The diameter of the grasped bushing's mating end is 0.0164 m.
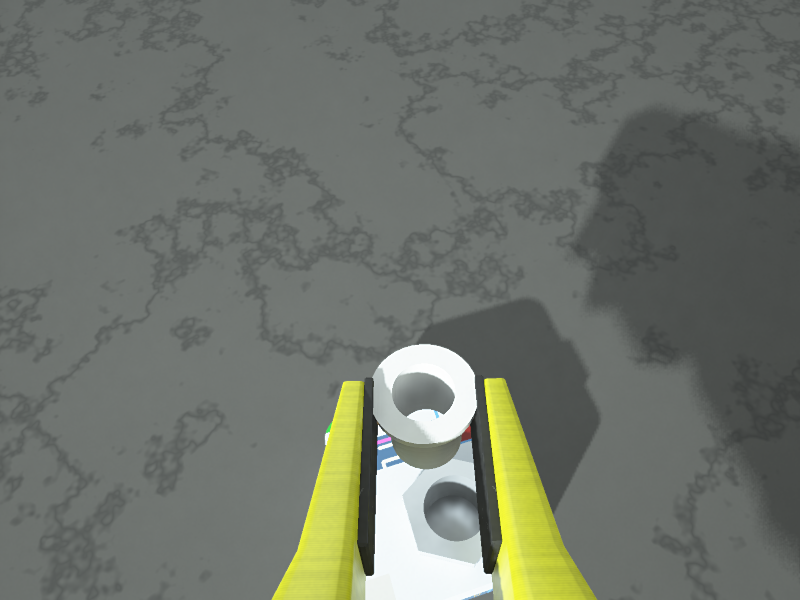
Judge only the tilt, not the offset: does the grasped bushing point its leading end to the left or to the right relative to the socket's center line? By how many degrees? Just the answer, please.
right, 1 deg
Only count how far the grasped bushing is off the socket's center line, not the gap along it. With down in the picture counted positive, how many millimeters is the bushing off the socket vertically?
-7 mm
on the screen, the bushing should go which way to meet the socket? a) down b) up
a
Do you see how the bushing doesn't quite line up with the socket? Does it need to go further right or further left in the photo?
It needs to go further right.
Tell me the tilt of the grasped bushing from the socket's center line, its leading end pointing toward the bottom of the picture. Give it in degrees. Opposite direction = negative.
3
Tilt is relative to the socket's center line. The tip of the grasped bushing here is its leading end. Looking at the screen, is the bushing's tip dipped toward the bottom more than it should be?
Yes
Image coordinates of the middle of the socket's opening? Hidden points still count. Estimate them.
(455, 507)
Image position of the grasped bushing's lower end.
(426, 434)
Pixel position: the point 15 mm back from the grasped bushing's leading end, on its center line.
(424, 407)
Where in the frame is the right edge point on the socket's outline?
(487, 506)
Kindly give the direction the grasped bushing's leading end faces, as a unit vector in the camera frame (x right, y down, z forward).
[0.05, 0.58, 0.81]
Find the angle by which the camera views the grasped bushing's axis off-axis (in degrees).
22 deg
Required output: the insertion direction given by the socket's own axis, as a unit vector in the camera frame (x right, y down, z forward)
[0.04, 0.54, 0.84]
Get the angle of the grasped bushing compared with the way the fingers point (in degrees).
84 deg
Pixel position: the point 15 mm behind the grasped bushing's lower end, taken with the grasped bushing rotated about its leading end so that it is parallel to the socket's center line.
(425, 410)
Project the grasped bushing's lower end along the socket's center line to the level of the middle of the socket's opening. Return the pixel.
(427, 483)
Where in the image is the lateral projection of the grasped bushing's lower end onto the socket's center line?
(461, 463)
